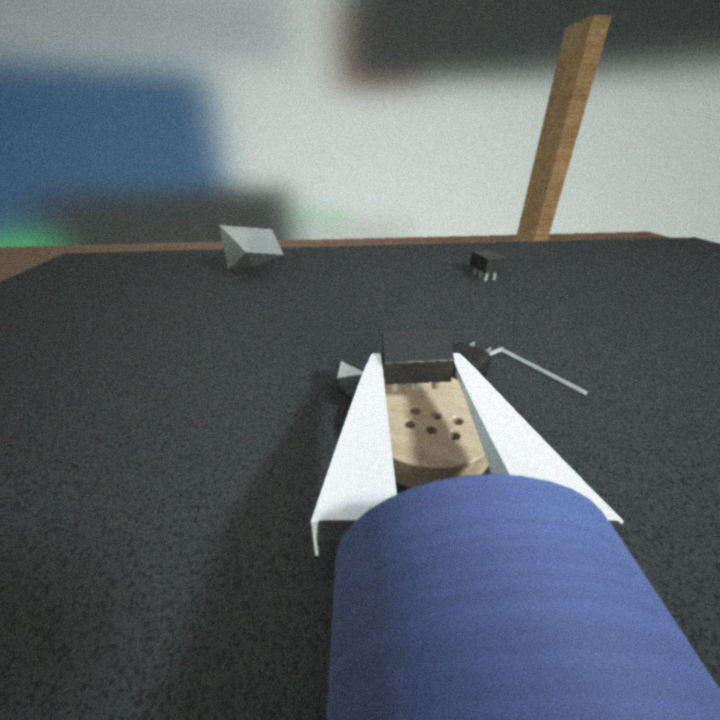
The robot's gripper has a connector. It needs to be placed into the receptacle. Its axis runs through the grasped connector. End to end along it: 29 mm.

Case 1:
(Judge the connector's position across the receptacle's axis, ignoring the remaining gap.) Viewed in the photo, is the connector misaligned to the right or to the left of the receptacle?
Left
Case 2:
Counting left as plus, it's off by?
14.3 mm
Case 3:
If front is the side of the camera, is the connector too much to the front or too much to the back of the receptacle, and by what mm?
Too much to the back, 25.1 mm.
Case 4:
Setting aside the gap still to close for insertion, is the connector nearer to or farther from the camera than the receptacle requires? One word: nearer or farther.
farther
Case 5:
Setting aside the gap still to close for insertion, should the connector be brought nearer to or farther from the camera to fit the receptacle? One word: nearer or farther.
nearer
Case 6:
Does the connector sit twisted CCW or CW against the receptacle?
It sits twisted 21° CCW.
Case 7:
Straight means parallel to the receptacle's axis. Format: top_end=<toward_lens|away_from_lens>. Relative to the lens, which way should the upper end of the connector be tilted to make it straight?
top_end=away_from_lens
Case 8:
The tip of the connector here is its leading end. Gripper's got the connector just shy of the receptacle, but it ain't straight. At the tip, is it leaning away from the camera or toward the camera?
Away
